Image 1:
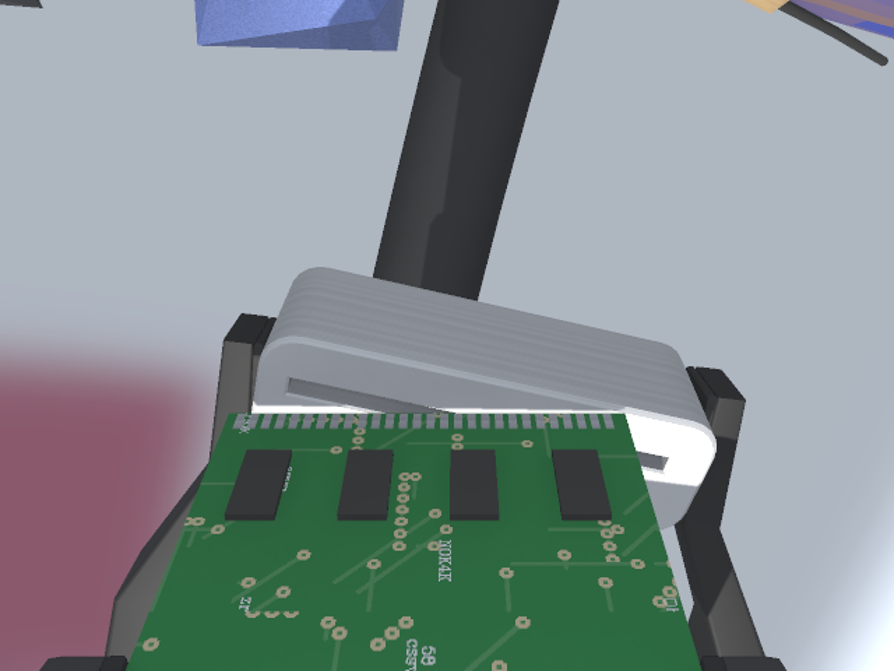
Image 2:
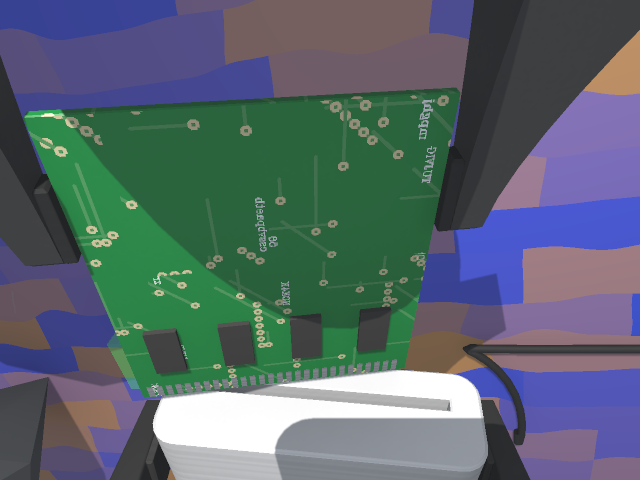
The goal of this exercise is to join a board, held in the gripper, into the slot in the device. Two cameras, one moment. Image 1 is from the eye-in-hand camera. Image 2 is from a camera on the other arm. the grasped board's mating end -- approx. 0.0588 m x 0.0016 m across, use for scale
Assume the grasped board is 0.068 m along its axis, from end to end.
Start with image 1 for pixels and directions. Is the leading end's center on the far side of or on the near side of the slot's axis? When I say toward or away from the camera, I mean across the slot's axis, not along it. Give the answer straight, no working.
near side
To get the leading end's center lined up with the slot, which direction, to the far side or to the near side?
far side
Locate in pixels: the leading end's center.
x=427, y=416
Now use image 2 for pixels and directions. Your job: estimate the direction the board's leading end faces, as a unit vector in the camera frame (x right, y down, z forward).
[0.00, 0.75, 0.66]
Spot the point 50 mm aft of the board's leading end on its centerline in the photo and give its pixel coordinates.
x=261, y=204
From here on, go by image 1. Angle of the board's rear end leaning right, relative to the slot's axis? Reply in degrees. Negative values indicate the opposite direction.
1.0
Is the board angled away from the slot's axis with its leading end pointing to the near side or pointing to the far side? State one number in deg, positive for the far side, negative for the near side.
-1.3
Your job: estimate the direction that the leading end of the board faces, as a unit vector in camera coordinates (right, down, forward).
[0.00, -0.51, 0.86]
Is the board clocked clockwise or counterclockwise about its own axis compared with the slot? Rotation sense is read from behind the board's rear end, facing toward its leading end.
counterclockwise
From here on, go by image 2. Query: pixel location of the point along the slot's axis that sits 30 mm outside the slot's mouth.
x=312, y=302
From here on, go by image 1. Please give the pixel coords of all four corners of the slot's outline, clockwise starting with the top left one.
x=289, y=379, x=669, y=459, x=663, y=472, x=286, y=393
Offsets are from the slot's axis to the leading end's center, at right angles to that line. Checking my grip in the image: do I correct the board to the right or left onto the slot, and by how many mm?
Right, 8.3 mm
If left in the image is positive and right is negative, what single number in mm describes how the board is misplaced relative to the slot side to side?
+8.3 mm
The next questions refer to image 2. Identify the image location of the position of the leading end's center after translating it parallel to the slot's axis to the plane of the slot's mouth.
x=278, y=385
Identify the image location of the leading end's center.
x=277, y=380
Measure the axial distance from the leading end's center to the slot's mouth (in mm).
2.0 mm
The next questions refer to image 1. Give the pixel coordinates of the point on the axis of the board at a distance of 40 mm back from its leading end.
x=415, y=639
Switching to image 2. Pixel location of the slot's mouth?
x=315, y=393
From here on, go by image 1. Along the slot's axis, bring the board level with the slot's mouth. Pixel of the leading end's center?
x=427, y=408
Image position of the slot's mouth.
x=481, y=427
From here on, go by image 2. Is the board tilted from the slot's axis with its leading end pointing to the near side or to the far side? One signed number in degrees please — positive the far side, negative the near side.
1.3
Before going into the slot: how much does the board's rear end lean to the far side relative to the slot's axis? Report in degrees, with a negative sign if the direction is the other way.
-1.3
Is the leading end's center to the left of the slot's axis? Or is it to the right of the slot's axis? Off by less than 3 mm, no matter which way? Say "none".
left
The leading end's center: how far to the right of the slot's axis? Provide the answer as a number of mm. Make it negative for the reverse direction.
-8.3
